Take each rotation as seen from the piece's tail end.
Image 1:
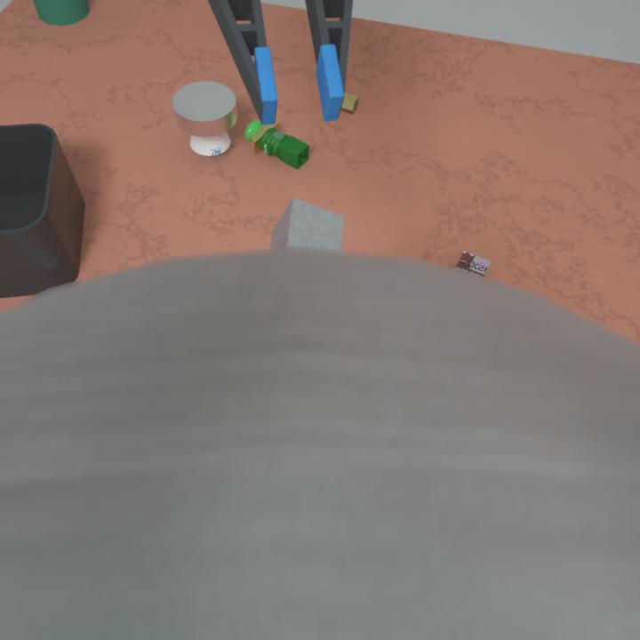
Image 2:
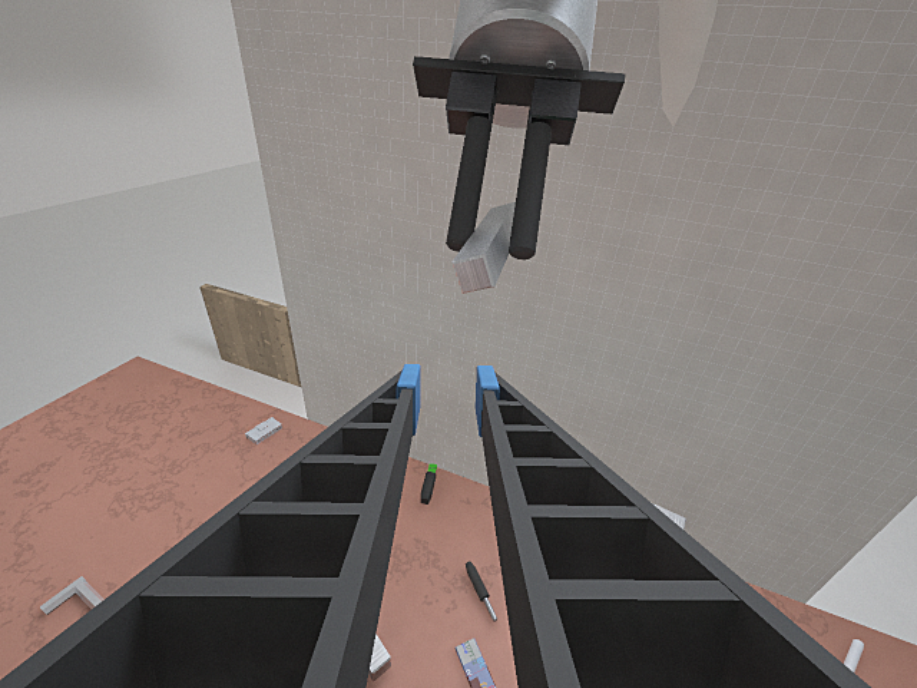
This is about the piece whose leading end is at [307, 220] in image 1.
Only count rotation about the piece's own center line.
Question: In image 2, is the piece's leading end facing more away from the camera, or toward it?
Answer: toward
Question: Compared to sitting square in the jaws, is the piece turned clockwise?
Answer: yes
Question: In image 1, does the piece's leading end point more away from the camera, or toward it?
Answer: away
